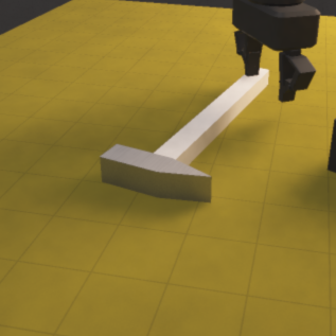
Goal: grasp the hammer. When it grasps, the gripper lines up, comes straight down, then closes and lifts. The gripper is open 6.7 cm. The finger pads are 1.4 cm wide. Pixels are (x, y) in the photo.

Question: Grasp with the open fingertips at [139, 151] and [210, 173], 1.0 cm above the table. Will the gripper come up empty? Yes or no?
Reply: No
